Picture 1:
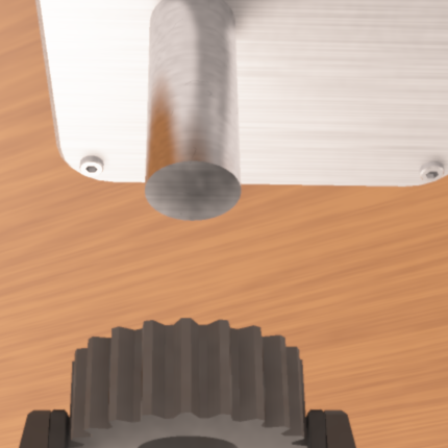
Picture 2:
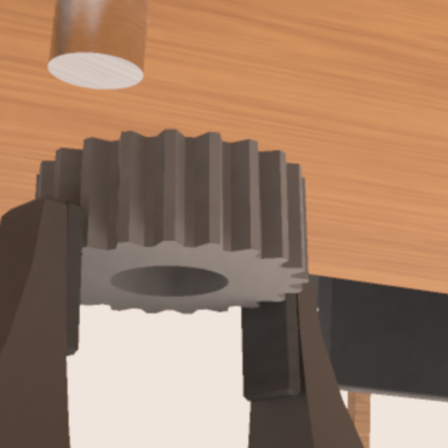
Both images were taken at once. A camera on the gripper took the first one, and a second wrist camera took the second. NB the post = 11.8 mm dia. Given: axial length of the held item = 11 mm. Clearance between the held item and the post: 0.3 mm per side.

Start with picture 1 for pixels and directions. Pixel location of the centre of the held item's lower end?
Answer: (187, 365)
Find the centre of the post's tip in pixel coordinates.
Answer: (192, 192)
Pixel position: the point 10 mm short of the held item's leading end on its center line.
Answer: (187, 440)
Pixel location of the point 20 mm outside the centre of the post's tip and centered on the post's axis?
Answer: (193, 335)
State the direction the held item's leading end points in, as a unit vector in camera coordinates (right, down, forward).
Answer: [0.00, -0.92, 0.40]
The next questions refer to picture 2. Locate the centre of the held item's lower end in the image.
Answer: (170, 181)
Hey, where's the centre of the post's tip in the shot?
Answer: (95, 71)
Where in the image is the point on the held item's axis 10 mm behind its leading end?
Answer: (169, 269)
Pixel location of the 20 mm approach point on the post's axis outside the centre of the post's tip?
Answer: (79, 229)
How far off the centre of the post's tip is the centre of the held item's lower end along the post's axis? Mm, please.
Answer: 16.3 mm
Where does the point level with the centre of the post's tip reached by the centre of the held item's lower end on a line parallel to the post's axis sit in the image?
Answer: (181, 44)
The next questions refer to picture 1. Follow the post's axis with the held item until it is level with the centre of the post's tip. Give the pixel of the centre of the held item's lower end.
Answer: (187, 258)
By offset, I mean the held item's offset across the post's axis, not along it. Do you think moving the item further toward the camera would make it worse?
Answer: No
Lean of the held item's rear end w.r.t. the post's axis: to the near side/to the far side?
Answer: far side
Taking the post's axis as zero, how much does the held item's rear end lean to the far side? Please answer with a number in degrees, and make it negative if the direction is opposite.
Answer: 5
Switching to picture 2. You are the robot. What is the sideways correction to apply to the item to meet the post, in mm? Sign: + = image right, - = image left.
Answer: -9.8 mm
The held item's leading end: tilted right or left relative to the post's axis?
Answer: left
